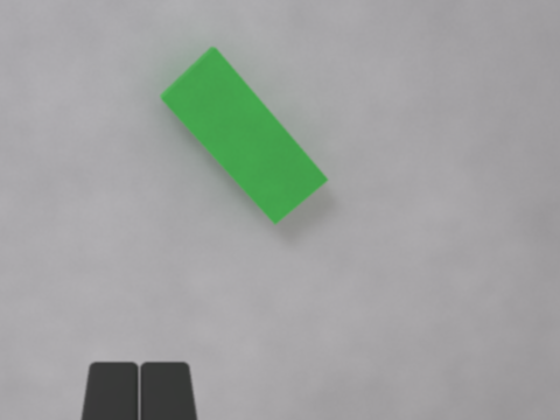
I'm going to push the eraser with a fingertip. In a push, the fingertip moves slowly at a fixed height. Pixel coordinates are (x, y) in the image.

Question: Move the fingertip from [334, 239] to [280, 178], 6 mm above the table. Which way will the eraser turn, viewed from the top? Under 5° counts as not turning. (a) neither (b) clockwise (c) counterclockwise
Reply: a
